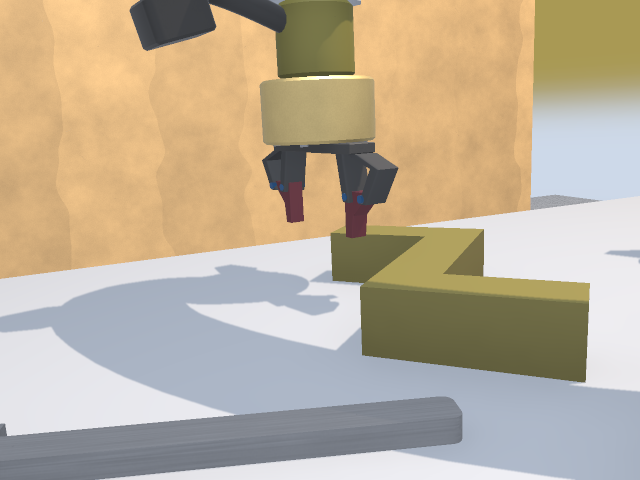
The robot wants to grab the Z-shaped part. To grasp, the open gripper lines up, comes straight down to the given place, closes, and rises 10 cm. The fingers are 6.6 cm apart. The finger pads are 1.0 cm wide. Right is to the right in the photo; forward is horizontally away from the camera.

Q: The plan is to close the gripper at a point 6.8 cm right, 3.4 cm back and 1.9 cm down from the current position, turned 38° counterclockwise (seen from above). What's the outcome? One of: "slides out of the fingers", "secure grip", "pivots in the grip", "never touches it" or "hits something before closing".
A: secure grip
